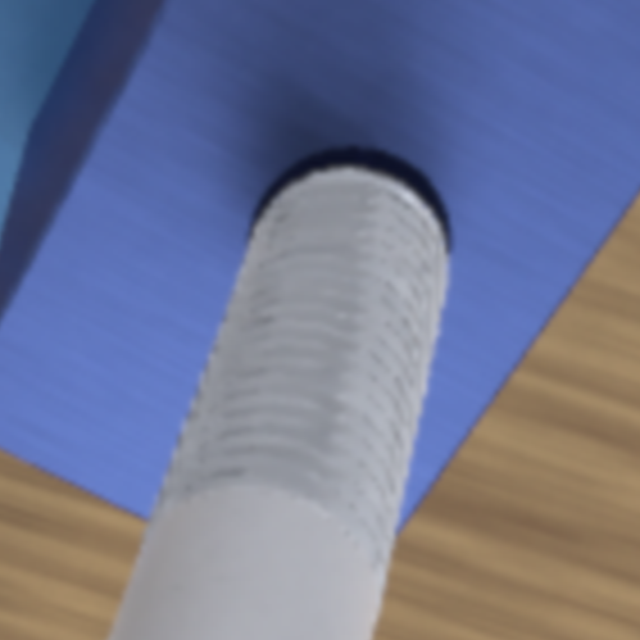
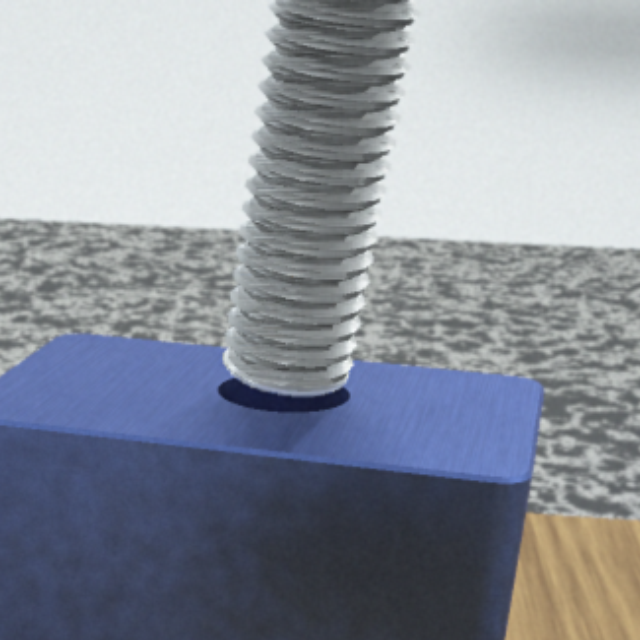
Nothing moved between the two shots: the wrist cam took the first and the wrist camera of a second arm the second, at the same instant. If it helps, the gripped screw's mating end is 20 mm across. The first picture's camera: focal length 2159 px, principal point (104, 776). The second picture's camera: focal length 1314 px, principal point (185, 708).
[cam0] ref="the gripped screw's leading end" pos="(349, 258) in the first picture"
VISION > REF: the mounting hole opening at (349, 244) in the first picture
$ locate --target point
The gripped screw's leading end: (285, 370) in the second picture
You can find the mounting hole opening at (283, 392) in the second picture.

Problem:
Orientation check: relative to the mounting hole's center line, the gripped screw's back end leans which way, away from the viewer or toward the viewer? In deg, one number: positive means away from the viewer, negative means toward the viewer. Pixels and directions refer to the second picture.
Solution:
-7
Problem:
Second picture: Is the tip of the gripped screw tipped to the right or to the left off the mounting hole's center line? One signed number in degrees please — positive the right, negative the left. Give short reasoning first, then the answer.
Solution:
Tip at (285, 370)
30 mm back along its center line: (318, 167)
If it were straight, that would be at (299, 159)
The difference has a component of 20.1 px to the right
At about 7.16 px/mm, that's 20.1 / 7.16 = 2.8 mm
Its back end leans asin(2.8 / 30) = 5° that way, so its tip points to the left
Answer: -5
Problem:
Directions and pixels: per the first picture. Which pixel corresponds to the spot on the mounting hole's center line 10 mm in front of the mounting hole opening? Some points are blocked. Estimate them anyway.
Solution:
(351, 286)
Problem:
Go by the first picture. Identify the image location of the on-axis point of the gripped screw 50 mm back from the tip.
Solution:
(271, 535)
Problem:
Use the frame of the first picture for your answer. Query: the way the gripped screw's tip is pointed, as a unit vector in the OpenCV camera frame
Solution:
[0.21, -0.63, 0.74]
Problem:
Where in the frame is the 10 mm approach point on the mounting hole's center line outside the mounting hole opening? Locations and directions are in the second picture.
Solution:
(287, 326)
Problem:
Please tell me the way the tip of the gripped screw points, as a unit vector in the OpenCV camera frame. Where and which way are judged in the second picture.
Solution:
[-0.11, 0.79, 0.61]
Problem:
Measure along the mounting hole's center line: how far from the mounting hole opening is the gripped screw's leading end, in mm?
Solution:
3.3 mm
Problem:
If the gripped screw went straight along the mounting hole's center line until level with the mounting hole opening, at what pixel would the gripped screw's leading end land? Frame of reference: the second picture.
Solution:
(284, 392)
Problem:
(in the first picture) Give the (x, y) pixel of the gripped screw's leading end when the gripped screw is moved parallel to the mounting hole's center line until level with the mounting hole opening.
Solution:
(349, 245)
